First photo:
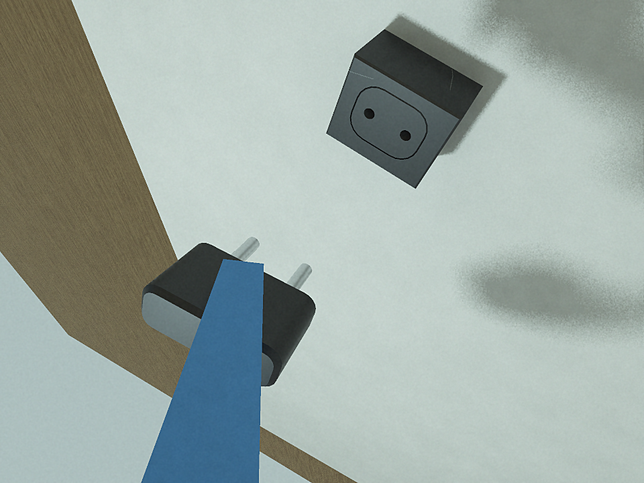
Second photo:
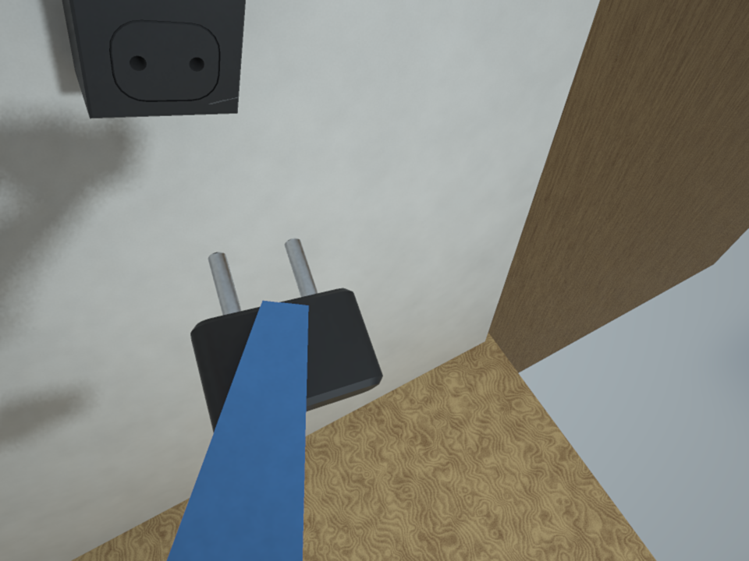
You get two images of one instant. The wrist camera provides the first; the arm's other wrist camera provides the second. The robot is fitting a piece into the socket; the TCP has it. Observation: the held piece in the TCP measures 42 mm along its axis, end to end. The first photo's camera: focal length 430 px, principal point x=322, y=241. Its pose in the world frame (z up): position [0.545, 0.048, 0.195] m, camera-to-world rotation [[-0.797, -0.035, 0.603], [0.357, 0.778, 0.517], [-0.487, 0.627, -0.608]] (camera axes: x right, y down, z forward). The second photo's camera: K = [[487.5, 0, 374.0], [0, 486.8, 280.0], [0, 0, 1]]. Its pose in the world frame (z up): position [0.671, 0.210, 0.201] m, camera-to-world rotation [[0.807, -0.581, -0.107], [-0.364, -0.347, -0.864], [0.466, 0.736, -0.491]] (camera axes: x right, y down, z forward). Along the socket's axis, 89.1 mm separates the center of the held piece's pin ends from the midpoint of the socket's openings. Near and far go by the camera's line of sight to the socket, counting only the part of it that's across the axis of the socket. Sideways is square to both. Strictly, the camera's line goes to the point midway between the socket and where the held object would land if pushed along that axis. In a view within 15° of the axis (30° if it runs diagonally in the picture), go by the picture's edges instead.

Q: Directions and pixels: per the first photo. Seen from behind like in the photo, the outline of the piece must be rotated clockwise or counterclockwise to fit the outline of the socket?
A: clockwise
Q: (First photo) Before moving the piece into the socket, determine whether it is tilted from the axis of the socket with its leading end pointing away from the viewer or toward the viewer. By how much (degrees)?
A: away, 16.9°
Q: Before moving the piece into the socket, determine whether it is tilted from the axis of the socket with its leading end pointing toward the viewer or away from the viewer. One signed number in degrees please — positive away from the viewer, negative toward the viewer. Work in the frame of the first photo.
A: 16.9
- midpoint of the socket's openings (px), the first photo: x=387, y=124
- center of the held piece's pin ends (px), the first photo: x=280, y=255
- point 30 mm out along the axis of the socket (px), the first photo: x=357, y=158
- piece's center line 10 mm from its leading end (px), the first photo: x=265, y=271
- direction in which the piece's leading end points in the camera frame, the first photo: [0.35, -0.46, 0.81]
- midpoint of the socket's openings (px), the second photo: x=168, y=63
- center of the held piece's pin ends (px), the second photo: x=255, y=248
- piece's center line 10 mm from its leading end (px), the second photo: x=266, y=283
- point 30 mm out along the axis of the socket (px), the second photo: x=193, y=113
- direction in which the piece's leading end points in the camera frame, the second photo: [-0.33, -0.90, 0.29]
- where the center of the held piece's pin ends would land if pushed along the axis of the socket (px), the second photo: x=164, y=64
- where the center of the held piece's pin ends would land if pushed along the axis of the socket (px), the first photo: x=389, y=125
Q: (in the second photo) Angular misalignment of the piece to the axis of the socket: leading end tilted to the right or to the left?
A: right
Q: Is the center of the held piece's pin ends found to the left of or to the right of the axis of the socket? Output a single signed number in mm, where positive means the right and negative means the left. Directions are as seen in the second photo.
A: -1.0
